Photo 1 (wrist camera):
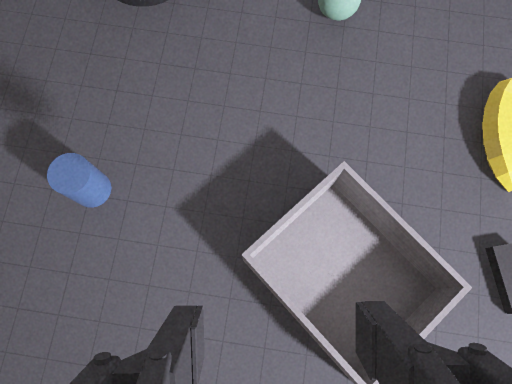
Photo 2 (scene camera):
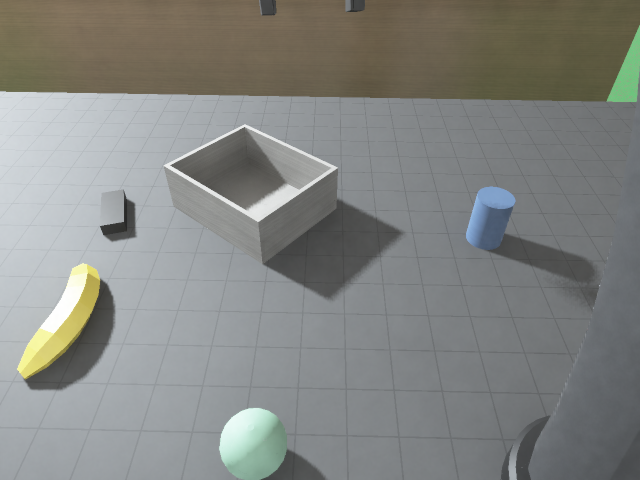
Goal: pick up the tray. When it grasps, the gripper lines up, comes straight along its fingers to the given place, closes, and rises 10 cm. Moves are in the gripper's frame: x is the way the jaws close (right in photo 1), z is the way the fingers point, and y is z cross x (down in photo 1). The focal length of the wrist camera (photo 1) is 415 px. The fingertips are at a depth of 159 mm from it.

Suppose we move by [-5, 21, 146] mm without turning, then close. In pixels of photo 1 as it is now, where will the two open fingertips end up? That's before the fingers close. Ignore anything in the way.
[219, 272] and [298, 271]

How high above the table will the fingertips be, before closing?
23 mm

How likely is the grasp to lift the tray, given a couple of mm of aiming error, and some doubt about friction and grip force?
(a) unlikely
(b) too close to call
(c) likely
c

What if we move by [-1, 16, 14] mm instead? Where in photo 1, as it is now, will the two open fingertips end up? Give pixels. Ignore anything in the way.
[206, 351] and [344, 348]

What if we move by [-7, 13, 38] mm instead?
[198, 322] and [320, 319]

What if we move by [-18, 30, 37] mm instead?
[176, 359] and [298, 356]

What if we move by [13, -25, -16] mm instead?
[236, 279] and [407, 275]

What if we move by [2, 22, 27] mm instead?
[217, 352] and [344, 348]

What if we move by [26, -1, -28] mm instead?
[275, 362] and [457, 357]

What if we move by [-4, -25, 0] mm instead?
[191, 266] and [344, 263]

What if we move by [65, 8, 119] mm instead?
[321, 264] and [407, 262]
